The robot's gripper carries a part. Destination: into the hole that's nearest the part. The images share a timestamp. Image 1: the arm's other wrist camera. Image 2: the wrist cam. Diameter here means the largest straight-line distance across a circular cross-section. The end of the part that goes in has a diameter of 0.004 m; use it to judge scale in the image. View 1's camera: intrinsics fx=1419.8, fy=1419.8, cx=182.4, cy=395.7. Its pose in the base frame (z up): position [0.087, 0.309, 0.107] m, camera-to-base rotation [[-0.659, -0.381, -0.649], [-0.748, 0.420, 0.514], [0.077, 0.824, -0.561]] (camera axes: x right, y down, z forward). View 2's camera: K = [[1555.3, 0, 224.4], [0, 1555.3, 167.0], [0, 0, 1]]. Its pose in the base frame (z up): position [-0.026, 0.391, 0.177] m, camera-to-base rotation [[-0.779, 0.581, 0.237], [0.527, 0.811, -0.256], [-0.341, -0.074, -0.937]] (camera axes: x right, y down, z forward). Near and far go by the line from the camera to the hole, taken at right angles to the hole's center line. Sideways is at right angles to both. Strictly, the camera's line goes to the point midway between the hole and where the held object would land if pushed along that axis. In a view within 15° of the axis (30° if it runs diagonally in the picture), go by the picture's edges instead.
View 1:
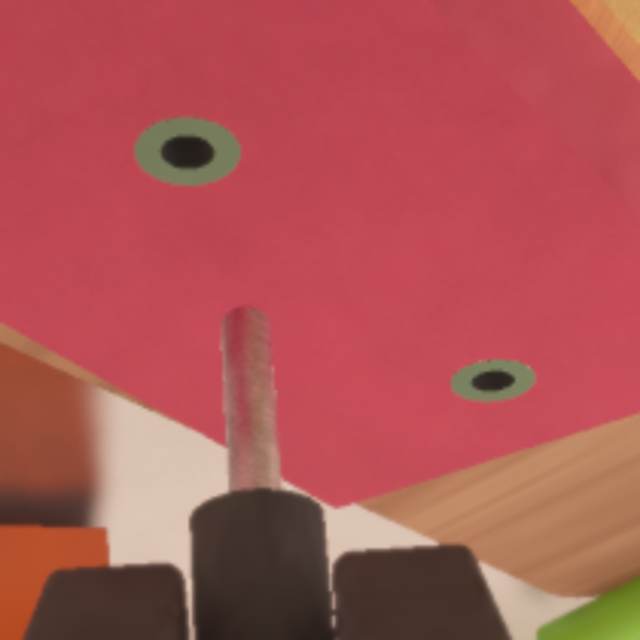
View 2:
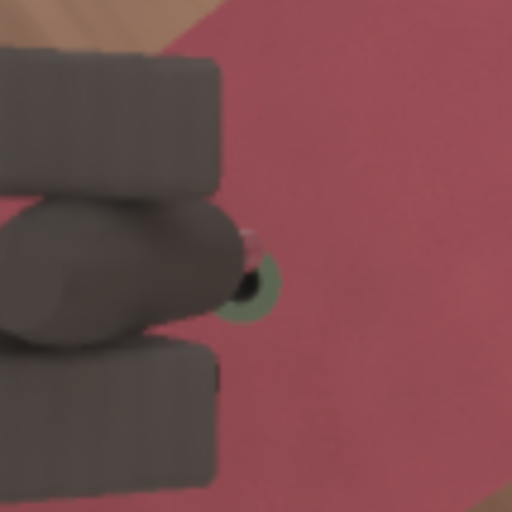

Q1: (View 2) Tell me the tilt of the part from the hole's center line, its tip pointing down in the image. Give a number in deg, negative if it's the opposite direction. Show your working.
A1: Tip at x=246, y=250
50 mm back along its center line: x=35, y=276
If it were straight, that would be at x=47, y=318
The difference has a component of 44.1 px up in the image
At about 15.65 px/mm, that's 44.1 / 15.65 = 2.8 mm
Its rear end leans asin(2.8 / 50) = 3° that way, so its tip points down in the image
Answer: 3

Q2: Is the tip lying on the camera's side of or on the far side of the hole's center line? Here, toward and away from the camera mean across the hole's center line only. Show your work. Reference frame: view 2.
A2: View 2: tip at x=246, y=250, hole at x=240, y=281
View 1: tip at x=244, y=316, hole at x=187, y=152
Let g be the gap along the axis, d the offset away from view 2's camera, and s the offset downward in view 2
s ≈ -2.7 mm
In view 2 it looks -1.7 mm out along the axis: 0.28 g + 0.96 d + 0.03 s = -1.7
In view 1 it looks 12.8 mm out along the axis: 0.78 g - 0.56 d + 0.29 s = 12.8
Solving: g = 13.4 mm, d = -5.6 mm
Answer: Camera's side
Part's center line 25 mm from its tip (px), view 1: x=262, y=607
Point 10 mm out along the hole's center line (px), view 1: x=184, y=251
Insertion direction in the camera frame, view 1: [0.02, -0.87, 0.49]
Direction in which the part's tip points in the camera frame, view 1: [-0.03, -0.86, 0.51]
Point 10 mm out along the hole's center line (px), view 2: x=213, y=292
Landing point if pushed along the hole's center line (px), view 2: x=279, y=238
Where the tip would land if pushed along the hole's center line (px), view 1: x=245, y=181
